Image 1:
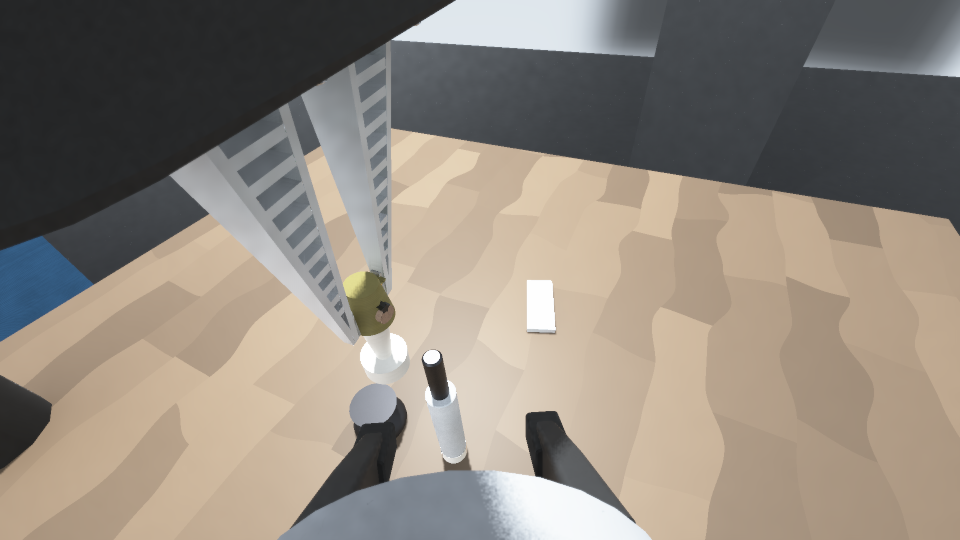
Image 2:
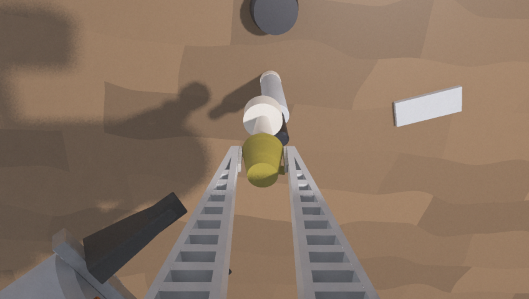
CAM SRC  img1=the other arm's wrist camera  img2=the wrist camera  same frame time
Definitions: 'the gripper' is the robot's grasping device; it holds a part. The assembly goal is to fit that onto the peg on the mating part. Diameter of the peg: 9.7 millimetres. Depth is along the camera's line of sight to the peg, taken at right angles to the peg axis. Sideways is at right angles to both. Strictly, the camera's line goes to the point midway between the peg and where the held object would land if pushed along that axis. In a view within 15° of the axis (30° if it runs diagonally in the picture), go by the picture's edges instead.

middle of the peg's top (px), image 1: (431, 356)
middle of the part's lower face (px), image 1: (387, 363)
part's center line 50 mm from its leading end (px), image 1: (363, 294)
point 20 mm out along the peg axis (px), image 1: (425, 330)
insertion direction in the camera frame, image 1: [0.05, 0.73, 0.69]
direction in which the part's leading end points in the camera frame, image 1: [0.00, 0.68, 0.73]
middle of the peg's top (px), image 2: (280, 140)
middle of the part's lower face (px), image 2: (262, 112)
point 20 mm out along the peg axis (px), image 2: (284, 158)
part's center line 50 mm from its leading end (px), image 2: (262, 167)
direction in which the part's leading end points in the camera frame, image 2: [0.00, -0.55, 0.84]
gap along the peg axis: 0.9 mm
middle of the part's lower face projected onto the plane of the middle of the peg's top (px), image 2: (262, 111)
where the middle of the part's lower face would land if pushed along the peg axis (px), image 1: (388, 365)
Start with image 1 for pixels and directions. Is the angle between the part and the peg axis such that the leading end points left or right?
left
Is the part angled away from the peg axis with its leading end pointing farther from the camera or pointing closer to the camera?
farther
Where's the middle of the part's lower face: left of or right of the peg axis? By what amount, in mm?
left, 19.6 mm
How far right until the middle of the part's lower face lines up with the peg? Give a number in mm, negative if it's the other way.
+19.6
